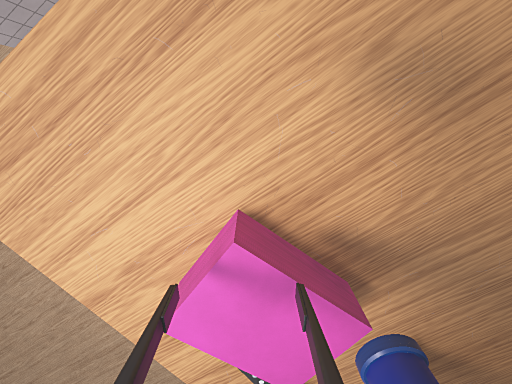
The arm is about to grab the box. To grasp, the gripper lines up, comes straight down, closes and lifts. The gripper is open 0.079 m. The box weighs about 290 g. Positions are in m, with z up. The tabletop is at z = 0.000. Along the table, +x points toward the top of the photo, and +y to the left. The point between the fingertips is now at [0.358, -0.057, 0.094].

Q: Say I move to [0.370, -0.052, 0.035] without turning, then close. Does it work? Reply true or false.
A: false

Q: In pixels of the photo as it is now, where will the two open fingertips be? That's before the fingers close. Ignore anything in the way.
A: [191, 230] and [279, 230]
